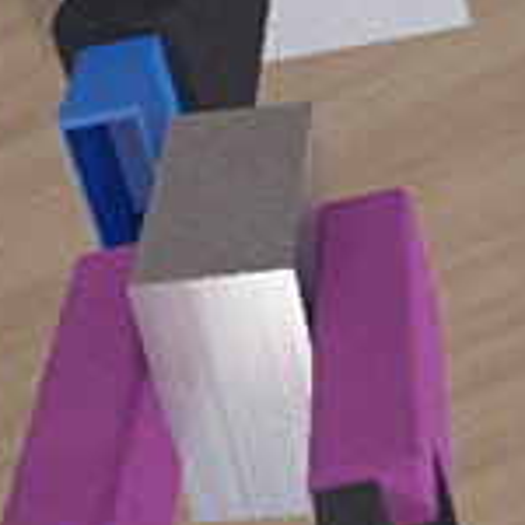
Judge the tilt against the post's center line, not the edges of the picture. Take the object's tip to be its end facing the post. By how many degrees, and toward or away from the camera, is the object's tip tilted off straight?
3.8 degrees, toward the camera.
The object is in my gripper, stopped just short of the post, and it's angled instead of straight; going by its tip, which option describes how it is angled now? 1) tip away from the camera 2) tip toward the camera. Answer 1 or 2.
2
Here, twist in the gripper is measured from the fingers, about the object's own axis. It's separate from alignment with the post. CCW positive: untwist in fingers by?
+4.6°
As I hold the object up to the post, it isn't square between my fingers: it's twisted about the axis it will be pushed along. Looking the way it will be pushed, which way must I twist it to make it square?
Counterclockwise
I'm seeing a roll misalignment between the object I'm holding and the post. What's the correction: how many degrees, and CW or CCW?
3.3° CCW
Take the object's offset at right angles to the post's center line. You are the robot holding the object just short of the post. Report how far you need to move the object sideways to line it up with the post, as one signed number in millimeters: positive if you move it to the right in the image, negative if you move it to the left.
-15.2 mm
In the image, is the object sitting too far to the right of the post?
Yes
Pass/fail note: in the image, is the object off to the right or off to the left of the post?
Off to the right
